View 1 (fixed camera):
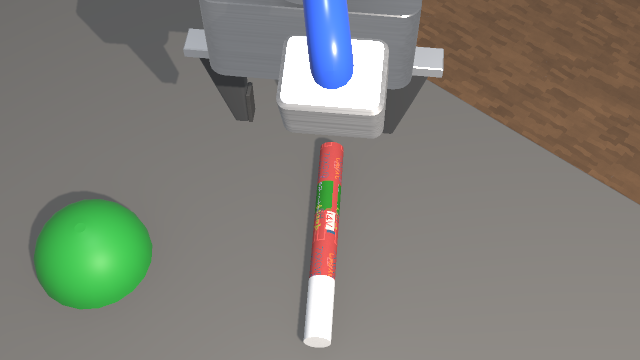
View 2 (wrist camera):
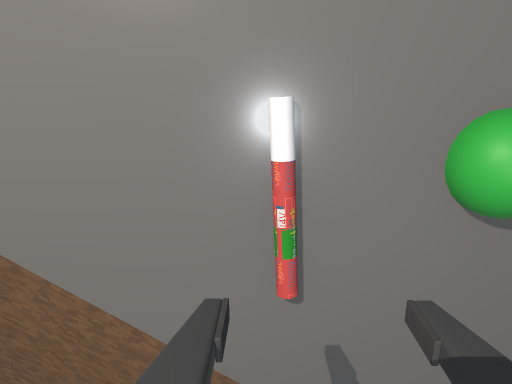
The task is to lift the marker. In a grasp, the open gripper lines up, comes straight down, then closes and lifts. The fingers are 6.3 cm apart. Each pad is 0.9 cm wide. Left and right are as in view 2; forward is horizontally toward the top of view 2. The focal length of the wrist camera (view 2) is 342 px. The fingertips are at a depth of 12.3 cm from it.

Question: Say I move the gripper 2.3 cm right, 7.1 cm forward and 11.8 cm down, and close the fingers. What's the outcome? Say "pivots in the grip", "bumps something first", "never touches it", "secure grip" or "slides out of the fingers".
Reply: bumps something first

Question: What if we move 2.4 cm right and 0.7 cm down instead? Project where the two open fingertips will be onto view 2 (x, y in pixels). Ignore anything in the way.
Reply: (294, 297) and (462, 299)

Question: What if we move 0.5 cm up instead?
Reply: (228, 316) and (410, 318)

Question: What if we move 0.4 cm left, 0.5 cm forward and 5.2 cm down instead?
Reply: (232, 237) and (357, 237)

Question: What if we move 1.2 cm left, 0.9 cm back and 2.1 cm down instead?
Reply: (208, 296) and (355, 298)

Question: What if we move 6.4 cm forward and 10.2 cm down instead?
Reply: (245, 113) and (351, 111)

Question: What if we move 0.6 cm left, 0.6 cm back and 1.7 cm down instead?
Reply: (219, 296) and (372, 298)

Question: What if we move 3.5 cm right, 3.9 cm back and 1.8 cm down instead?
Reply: (314, 361) and (459, 364)

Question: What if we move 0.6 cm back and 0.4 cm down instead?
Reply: (230, 315) and (398, 317)
